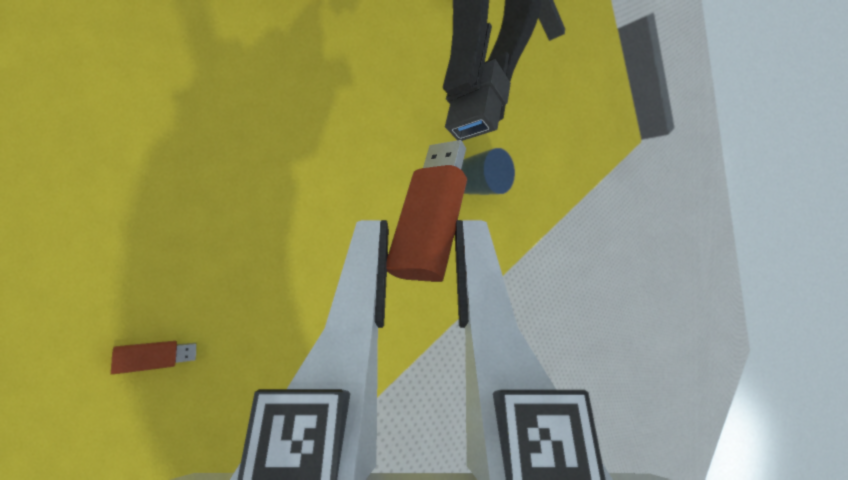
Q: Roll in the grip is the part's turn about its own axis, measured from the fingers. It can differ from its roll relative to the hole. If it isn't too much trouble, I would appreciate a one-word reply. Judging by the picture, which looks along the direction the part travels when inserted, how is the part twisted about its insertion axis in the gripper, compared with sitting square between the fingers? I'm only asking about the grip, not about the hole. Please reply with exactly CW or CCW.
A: CCW
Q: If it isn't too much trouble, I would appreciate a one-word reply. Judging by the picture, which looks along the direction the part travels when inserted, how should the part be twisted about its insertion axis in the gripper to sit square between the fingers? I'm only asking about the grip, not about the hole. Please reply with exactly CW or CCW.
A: CW
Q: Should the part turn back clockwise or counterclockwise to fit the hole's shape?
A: counterclockwise
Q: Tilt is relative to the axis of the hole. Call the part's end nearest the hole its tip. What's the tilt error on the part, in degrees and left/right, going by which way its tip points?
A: 2° right
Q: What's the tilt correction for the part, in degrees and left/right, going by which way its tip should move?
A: 2° left
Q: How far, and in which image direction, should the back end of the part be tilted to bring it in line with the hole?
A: 2° to the right
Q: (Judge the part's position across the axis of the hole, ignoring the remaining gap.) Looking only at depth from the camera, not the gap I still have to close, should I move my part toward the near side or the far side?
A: Toward the far side.
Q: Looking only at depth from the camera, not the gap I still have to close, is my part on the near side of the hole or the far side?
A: It's on the near side.
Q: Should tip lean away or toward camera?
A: toward
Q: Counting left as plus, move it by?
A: -6.5 mm
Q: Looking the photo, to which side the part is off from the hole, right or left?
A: Left
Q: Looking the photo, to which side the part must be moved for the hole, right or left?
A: Right
